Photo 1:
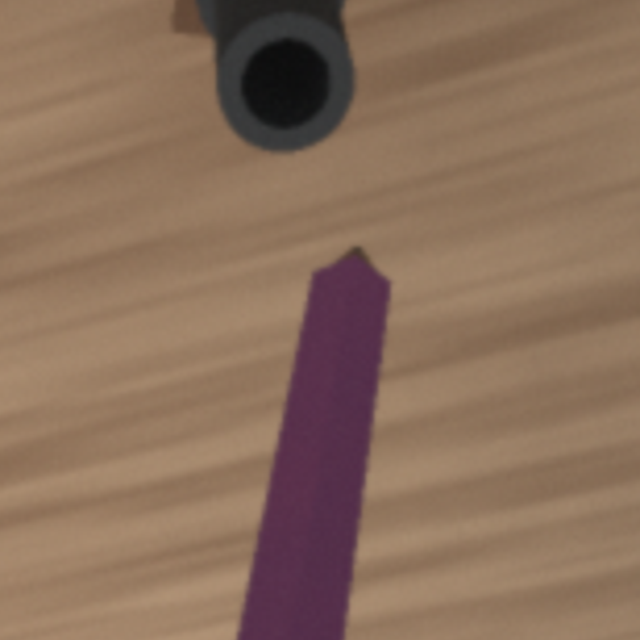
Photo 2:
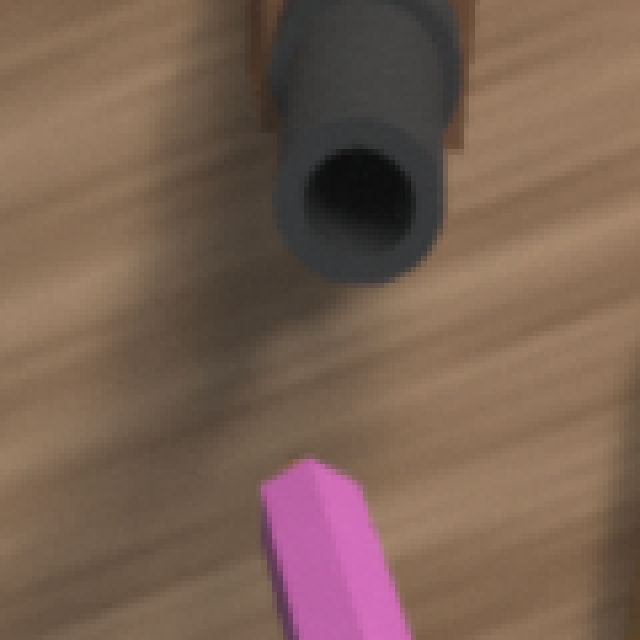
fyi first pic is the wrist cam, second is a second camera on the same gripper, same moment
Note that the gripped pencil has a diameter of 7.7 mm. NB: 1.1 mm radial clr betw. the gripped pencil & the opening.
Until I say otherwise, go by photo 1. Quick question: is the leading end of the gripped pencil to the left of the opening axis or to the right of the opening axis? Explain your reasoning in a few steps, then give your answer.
Leading end at (357, 249), opening at (285, 84)
Gap along the axis ≈ 53.0 mm
Pushed straight in, it lands at (321, 70)
Its miss has a component of 37.8 px to the right
Scale that way ≈ 9.28 px/mm
Offset = 37.8 / 9.28 = 4.1 mm
Answer: Right
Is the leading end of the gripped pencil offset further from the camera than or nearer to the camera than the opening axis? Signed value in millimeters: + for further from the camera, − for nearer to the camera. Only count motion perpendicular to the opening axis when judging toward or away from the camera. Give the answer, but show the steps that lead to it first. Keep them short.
Photo 1: leading end at (357, 249), opening at (285, 84)
Photo 2: leading end at (295, 460), opening at (359, 203)
Let g be the gap along the axis, d the offset away from photo 1's camera, and s the offset to the right in photo 1
s ≈ 4.1 mm
In photo 1 it looks 14.8 mm out along the axis: 0.29 g + 0.96 d - 0.03 s = 14.8
In photo 2 it looks 18.1 mm out along the axis: 0.31 g - 0.9 d + 0.3 s = 18.1
Solving: g = 53.0 mm, d = -0.5 mm
Answer: -0.5
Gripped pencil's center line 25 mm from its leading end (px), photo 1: (335, 378)
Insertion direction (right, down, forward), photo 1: [0.05, -0.56, 0.83]
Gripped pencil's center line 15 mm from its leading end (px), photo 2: (317, 539)
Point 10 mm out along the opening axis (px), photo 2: (357, 240)
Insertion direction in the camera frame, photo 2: [-0.05, -0.54, 0.84]
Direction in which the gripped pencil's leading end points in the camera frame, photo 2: [-0.18, -0.49, 0.85]
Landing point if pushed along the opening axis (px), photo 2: (316, 221)
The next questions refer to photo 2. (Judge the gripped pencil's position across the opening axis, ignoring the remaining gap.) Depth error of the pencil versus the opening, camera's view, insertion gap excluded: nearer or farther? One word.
farther
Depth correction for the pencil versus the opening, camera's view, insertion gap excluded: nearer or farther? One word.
nearer
